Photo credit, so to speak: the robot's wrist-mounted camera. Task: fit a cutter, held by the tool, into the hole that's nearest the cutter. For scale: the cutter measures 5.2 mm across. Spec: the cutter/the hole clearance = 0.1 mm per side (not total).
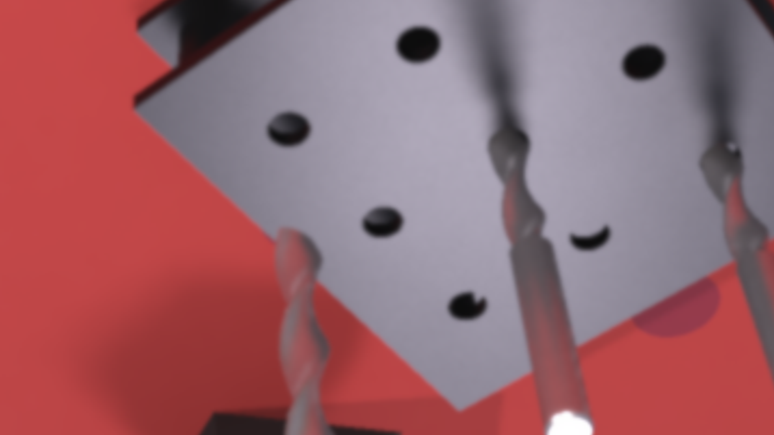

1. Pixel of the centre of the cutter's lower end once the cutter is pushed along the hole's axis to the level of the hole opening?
[287, 91]
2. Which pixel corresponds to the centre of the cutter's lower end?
[297, 239]
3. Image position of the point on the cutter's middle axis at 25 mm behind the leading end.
[309, 416]
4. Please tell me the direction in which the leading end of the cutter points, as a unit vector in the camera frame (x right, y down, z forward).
[-0.07, -0.73, 0.68]
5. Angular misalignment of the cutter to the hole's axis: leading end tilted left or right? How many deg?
0°
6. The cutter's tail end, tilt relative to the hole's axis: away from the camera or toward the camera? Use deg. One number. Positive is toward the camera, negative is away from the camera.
-2
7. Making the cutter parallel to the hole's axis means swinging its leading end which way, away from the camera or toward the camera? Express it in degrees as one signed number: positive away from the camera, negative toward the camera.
2
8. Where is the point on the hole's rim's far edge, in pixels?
[290, 147]
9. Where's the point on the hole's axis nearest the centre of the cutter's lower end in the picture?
[299, 279]
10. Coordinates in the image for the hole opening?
[288, 129]
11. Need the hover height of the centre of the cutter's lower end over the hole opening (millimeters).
27 mm
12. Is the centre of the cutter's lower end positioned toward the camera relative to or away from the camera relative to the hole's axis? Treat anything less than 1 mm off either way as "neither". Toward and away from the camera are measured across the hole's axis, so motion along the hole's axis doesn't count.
Toward
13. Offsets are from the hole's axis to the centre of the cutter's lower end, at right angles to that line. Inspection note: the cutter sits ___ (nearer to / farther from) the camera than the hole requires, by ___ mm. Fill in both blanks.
Nearer to, 6 mm
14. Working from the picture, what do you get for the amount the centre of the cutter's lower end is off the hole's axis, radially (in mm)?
6 mm
